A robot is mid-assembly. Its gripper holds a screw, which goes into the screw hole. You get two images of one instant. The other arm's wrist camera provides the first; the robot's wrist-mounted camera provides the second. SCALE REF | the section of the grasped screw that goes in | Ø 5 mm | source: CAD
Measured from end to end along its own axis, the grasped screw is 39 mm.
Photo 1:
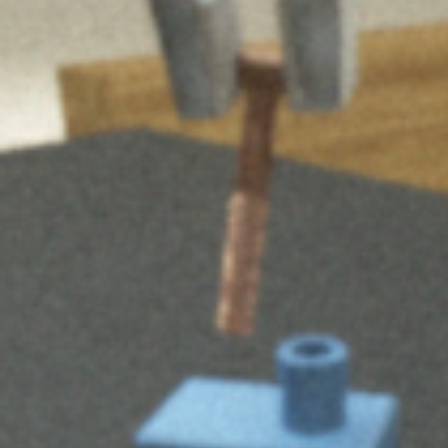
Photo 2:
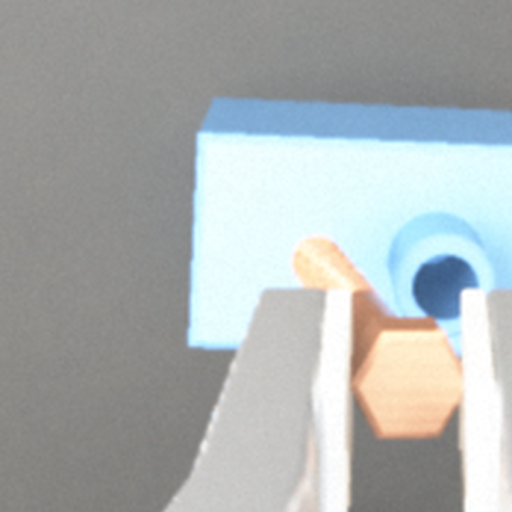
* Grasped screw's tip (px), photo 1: (234, 328)
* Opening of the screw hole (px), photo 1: (312, 349)
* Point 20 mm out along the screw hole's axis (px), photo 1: (309, 211)
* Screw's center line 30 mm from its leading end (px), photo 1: (259, 124)
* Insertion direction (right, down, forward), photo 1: [0.04, 0.91, 0.42]
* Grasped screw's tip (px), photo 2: (316, 260)
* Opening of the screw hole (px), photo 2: (445, 287)
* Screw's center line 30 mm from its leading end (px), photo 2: (385, 351)
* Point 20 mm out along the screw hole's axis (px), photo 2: (464, 344)
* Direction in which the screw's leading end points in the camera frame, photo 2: [-0.21, -0.09, 0.97]
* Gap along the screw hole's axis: 1.4 mm
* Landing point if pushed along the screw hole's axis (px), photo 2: (316, 256)
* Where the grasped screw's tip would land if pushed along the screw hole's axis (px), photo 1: (235, 337)
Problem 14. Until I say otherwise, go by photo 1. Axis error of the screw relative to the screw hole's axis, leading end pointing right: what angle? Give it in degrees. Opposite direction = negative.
-9
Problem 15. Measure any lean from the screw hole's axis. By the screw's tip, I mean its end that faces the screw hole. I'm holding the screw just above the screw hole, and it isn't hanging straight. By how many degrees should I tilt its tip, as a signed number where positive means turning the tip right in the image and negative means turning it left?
9°
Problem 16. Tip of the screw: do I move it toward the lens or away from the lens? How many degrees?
Toward the lens, 3°
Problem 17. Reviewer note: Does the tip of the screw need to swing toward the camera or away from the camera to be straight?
The tip needs to swing 3° toward the camera.
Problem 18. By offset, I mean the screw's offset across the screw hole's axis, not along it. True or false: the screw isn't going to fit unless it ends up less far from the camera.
True
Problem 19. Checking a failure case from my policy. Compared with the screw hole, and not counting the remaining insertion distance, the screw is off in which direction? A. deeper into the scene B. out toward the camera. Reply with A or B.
A
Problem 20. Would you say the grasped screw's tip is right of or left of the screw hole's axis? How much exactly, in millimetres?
Left, 11.1 mm
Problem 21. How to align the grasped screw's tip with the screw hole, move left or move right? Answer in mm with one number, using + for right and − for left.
11.1
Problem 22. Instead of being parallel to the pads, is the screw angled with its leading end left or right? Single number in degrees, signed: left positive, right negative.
13
